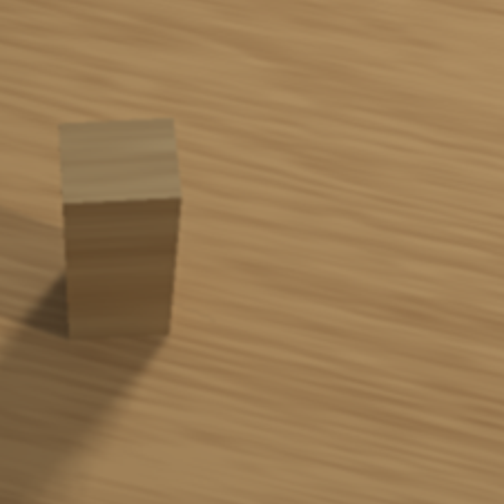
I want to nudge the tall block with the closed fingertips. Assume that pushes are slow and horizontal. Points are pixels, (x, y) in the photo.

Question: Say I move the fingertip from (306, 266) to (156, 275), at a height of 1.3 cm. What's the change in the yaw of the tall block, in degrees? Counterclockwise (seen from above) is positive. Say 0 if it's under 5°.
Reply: 0
